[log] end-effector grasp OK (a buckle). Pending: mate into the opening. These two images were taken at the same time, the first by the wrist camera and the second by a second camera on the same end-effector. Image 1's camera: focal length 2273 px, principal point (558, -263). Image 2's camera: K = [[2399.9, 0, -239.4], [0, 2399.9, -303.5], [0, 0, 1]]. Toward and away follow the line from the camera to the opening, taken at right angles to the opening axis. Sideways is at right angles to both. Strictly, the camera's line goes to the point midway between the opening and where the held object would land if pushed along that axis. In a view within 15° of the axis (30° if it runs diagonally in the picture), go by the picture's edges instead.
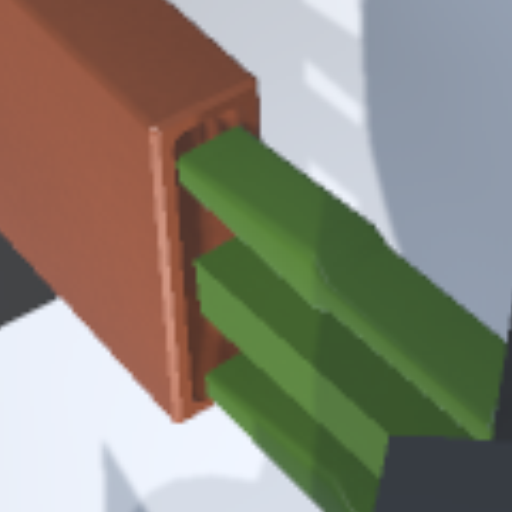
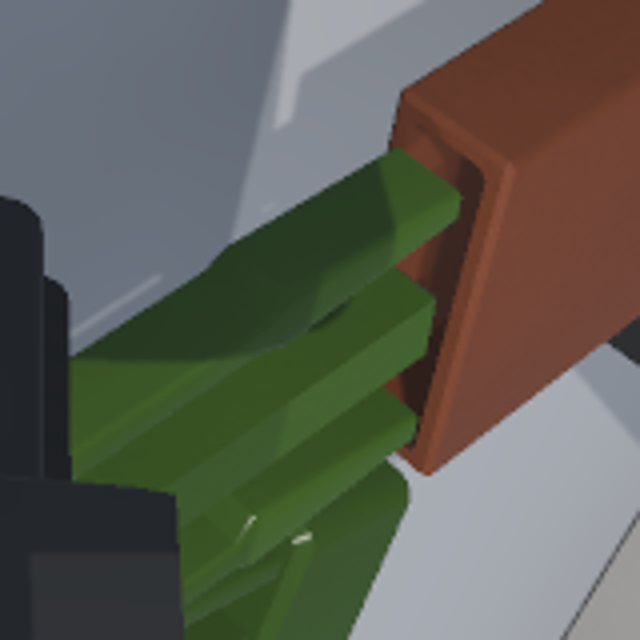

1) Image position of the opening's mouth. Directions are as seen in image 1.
(218, 259)
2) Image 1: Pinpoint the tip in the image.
(224, 264)
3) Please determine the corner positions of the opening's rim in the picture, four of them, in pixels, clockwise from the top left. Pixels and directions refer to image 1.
(172, 137), (245, 102), (259, 369), (192, 407)
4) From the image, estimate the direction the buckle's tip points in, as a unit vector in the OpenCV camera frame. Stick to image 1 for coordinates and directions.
[-0.67, -0.36, 0.65]
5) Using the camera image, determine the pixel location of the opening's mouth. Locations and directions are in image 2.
(411, 292)
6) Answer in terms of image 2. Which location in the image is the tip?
(404, 296)
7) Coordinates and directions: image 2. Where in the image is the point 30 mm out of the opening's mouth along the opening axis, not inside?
(18, 568)
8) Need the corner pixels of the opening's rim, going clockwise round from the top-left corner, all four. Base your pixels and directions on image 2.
(411, 118), (488, 172), (412, 455), (344, 398)
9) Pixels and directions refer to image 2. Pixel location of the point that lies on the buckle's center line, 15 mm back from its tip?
(212, 429)
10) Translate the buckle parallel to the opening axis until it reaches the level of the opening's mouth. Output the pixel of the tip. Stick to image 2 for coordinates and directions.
(411, 291)
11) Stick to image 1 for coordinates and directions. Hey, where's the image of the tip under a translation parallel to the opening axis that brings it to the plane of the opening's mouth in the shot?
(219, 259)
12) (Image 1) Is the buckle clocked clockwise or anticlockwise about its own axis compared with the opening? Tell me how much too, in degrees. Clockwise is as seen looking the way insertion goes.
1 deg anticlockwise
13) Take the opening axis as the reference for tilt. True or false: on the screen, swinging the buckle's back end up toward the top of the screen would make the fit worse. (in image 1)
True
